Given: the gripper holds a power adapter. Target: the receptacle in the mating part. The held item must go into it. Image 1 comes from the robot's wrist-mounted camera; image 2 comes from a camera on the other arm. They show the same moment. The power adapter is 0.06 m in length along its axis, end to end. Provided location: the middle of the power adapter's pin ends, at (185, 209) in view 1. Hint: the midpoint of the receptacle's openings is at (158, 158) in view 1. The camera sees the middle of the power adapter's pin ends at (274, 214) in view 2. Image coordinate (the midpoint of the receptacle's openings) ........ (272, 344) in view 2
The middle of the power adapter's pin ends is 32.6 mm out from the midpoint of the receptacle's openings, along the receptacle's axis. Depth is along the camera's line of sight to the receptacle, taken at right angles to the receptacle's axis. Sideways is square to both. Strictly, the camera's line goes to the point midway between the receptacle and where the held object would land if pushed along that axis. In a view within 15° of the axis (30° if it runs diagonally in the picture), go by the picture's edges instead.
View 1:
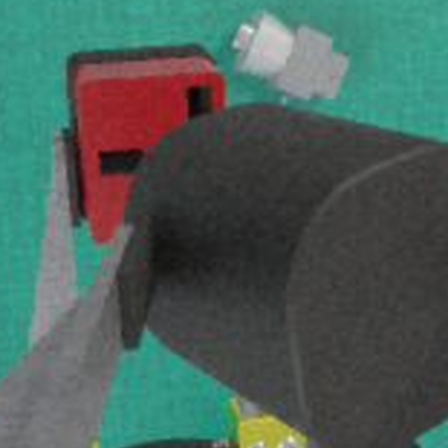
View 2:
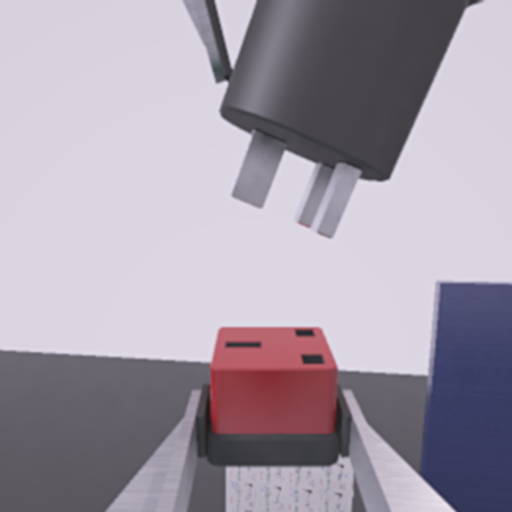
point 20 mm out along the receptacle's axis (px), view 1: (172, 187)
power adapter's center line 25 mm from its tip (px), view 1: (265, 242)
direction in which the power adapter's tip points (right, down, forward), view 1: [-0.59, -0.20, 0.78]
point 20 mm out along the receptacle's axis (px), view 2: (273, 267)
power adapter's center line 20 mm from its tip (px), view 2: (308, 129)
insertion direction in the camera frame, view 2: [0.00, 0.93, 0.36]
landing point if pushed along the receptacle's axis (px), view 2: (272, 345)
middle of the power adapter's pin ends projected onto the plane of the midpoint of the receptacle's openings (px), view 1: (159, 160)

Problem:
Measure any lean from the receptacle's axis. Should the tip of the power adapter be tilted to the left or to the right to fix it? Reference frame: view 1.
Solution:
The tip should be tilted to the right.

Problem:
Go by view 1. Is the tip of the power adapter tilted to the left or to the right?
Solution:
The tip is tilted to the left.

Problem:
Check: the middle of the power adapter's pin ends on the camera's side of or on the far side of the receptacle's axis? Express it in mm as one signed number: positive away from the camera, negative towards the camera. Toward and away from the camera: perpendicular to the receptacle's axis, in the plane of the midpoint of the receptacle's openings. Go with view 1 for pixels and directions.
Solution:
+0.4

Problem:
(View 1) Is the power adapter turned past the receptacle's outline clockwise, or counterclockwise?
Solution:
counterclockwise

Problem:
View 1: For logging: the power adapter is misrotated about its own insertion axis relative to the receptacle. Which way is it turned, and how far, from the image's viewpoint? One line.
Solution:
counterclockwise 6.4 degrees
